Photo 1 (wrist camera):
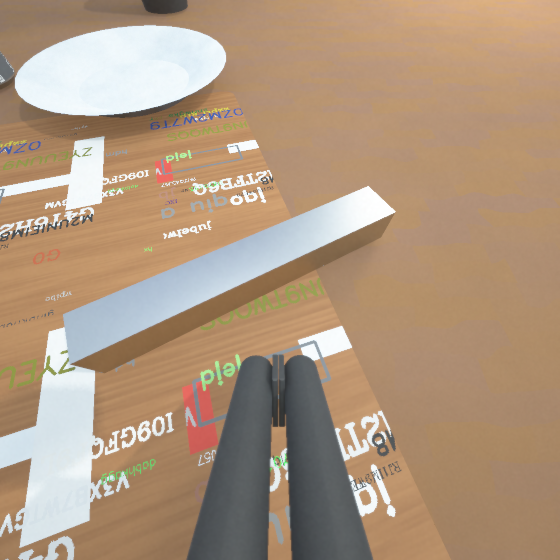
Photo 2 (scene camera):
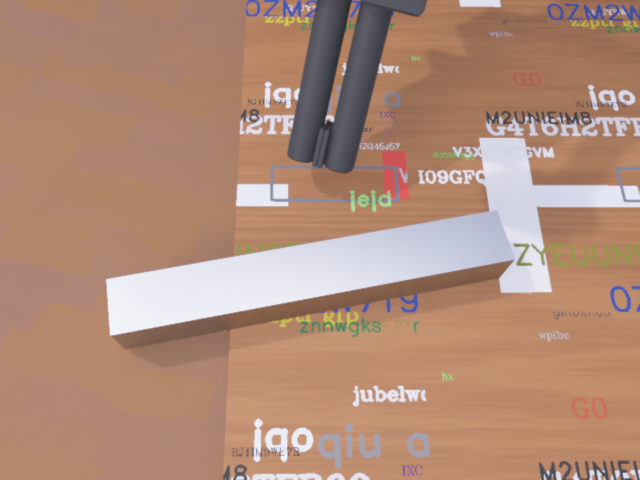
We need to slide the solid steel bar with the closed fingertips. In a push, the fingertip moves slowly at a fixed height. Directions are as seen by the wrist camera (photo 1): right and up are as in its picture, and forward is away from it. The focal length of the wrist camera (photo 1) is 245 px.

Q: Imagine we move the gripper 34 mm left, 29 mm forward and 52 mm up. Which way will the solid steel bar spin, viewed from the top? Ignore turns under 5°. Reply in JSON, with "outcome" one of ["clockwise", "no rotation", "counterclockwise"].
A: {"outcome": "clockwise"}
